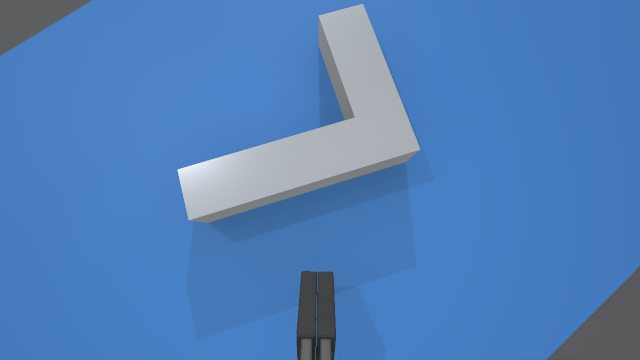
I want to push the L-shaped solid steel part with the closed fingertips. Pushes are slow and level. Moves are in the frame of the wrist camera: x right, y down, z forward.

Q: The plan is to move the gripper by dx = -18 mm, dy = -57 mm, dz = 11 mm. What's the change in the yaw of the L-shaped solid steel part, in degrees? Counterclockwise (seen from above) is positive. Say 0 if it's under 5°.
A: -19
